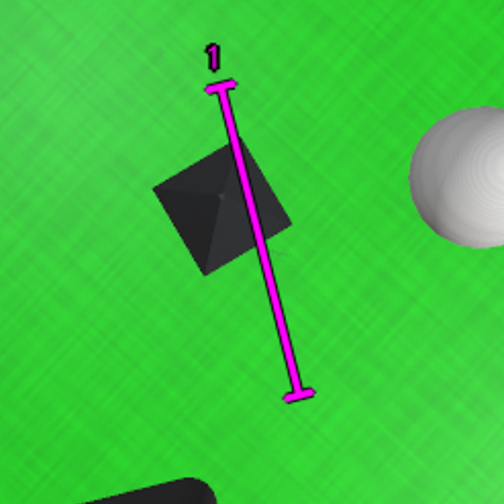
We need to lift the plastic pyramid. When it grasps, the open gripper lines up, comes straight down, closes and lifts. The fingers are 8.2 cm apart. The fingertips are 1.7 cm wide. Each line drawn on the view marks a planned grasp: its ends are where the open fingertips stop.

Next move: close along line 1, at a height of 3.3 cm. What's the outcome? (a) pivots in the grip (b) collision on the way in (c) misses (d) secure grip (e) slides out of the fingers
c
